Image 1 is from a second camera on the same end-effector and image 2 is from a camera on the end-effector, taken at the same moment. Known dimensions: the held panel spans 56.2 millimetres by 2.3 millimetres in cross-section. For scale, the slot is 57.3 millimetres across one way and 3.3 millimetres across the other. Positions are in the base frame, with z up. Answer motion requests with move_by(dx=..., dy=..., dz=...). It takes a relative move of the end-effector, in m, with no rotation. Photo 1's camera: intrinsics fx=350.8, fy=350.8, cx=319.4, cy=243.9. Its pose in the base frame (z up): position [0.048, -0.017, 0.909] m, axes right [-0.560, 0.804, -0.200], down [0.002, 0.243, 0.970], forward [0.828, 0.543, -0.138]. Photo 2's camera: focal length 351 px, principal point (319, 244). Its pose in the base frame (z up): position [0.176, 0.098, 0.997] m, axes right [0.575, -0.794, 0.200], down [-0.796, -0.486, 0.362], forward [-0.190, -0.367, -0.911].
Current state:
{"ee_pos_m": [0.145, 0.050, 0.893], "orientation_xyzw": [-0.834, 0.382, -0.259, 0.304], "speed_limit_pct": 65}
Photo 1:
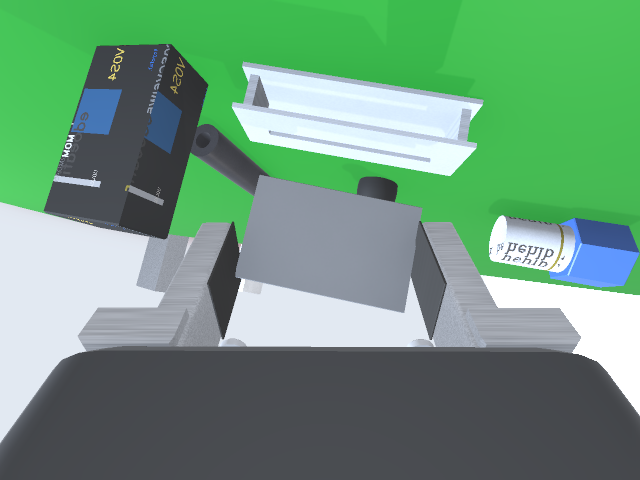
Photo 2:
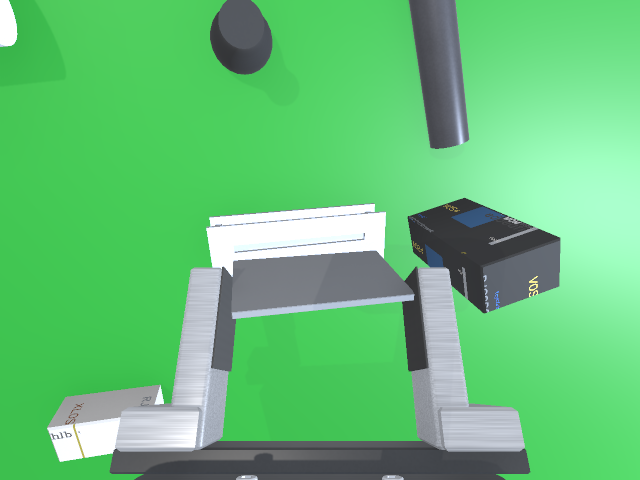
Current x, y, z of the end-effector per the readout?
[0.145, 0.050, 0.893]

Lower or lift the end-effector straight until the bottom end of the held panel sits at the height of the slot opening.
move_by(dx=0.000, dy=0.000, dz=-0.017)
